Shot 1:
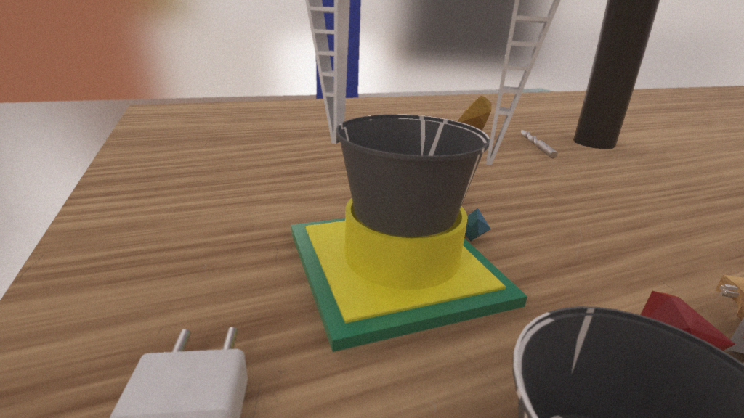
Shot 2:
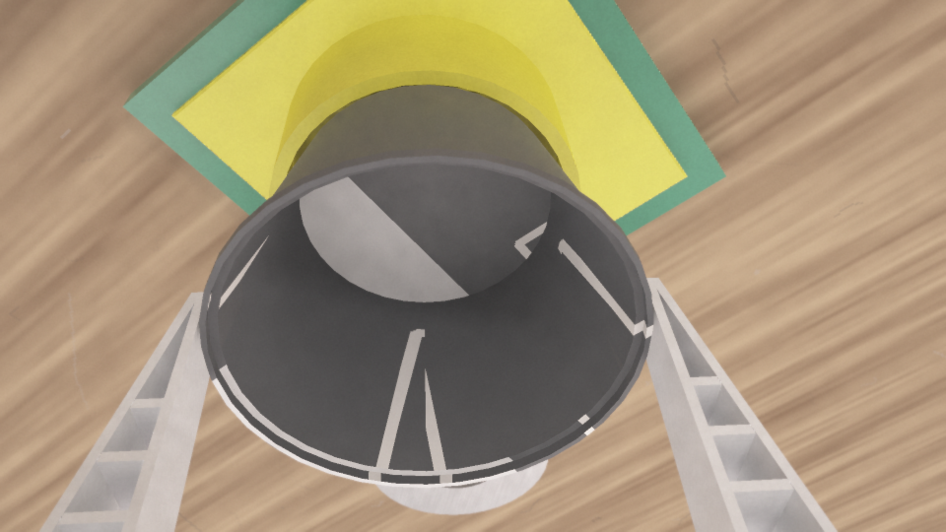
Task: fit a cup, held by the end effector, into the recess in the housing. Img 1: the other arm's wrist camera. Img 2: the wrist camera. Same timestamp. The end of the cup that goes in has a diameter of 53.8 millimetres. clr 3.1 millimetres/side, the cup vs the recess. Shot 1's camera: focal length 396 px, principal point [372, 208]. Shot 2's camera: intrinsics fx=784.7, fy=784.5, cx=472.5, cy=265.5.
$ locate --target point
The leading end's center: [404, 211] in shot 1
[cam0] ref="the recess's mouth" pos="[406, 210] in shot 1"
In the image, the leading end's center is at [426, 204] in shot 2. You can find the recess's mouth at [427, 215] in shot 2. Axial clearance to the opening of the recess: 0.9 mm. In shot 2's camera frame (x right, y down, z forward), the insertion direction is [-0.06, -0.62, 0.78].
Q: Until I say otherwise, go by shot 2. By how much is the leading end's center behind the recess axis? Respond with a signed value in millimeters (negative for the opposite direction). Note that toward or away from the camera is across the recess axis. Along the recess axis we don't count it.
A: -3.4

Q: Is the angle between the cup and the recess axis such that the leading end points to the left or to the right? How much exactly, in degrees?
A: 0 degrees
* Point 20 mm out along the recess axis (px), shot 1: [409, 175]
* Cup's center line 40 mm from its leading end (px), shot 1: [411, 138]
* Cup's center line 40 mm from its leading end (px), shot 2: [430, 337]
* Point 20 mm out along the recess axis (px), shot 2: [429, 275]
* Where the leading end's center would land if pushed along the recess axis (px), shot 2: [426, 202]
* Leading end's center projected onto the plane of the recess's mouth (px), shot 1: [404, 212]
